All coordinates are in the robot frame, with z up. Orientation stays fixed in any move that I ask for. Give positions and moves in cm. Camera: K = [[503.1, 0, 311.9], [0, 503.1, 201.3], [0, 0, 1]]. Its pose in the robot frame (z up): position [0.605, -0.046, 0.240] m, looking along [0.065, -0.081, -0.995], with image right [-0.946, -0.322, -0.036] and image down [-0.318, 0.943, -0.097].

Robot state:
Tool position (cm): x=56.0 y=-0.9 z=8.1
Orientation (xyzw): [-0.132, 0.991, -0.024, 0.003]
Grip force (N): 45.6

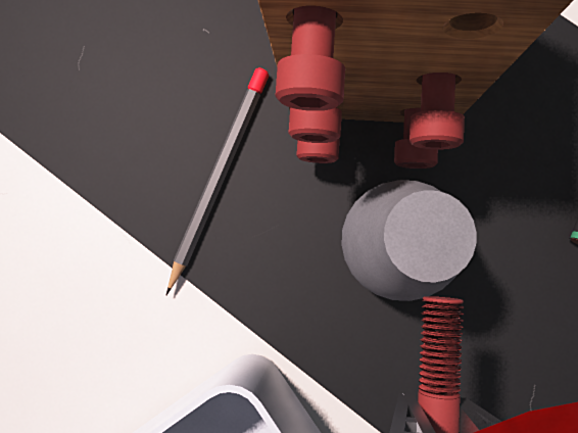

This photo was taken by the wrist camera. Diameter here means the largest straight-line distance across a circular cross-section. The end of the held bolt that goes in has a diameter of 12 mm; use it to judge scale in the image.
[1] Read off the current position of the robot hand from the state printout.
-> x=56.0 y=-0.9 z=8.1
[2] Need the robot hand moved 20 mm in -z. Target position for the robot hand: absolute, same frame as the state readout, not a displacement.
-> x=56.0 y=-0.9 z=6.1
